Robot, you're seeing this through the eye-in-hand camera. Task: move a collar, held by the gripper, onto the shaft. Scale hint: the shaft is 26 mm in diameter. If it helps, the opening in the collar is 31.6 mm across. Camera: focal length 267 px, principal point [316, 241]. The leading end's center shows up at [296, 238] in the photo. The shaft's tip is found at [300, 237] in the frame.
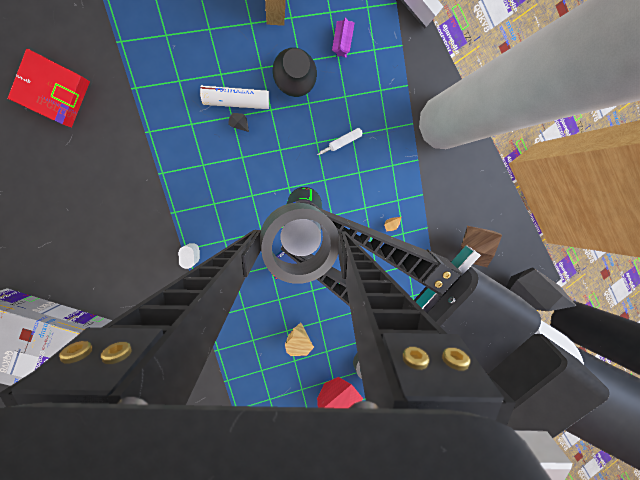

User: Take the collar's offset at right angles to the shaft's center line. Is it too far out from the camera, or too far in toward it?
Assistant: Too far in toward the camera, 4.9 mm.

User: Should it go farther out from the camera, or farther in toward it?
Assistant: Farther out from the camera, 4.9 mm.

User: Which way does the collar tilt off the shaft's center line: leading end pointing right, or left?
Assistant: Left

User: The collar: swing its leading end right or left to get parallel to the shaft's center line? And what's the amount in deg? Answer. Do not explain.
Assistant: Right, 14 degrees

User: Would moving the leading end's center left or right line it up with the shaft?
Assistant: Right

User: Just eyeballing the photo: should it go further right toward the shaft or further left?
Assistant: It should go further right.
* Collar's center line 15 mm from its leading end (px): [301, 247]
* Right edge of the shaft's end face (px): [320, 240]
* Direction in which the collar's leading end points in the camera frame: [-0.26, -0.33, 0.91]
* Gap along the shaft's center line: 14.4 mm
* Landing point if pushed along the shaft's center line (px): [297, 230]
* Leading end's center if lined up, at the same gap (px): [299, 246]
